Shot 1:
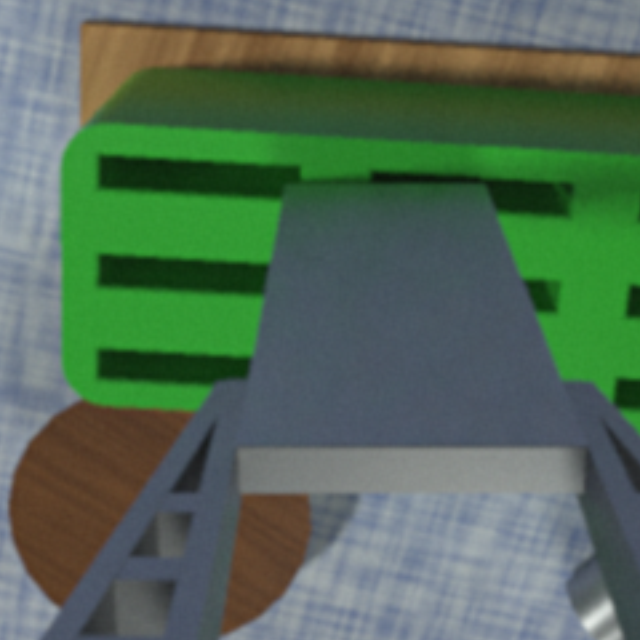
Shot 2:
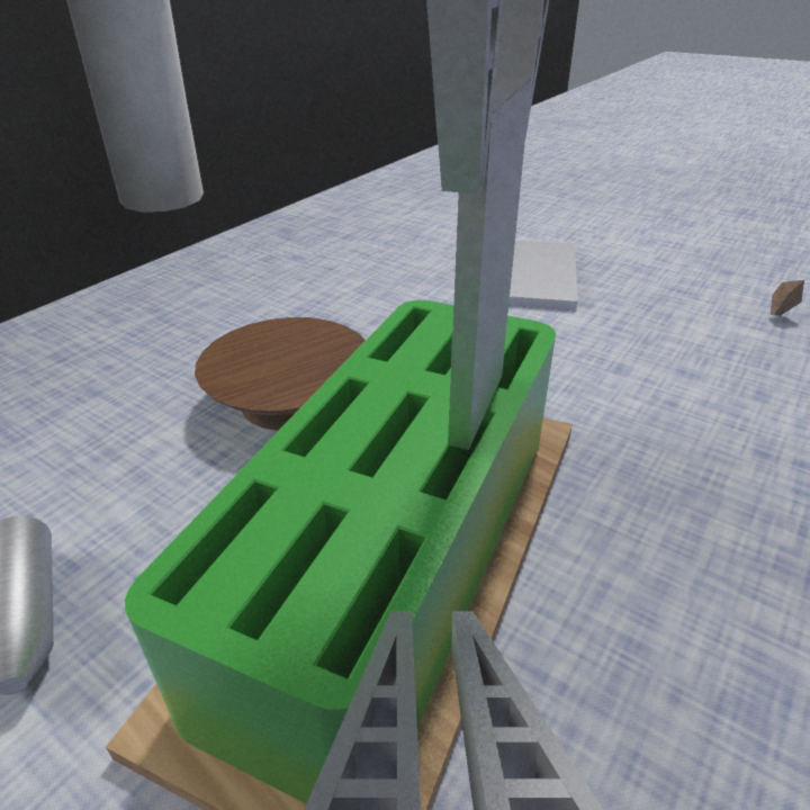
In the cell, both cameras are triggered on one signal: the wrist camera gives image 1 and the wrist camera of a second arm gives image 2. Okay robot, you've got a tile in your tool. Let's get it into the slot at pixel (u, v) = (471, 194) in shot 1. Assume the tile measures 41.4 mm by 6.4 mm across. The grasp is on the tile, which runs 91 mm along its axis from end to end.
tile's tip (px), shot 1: [384, 198]
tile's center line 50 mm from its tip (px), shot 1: [395, 309]
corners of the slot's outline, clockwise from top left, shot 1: [372, 171], [574, 183], [570, 217], [369, 205]
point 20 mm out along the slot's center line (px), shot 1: [484, 231]
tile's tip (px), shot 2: [476, 408]
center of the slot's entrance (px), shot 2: [460, 448]
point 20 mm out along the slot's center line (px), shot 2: [463, 393]
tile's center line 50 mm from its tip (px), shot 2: [487, 259]
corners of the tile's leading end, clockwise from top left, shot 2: [483, 373], [501, 376], [468, 450], [447, 445]
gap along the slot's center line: 2.2 mm
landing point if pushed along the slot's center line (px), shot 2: [476, 414]
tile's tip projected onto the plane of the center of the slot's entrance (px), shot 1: [384, 194]

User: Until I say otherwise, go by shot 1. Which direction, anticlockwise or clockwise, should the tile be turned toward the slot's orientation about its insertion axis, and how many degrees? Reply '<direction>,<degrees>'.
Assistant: clockwise,4
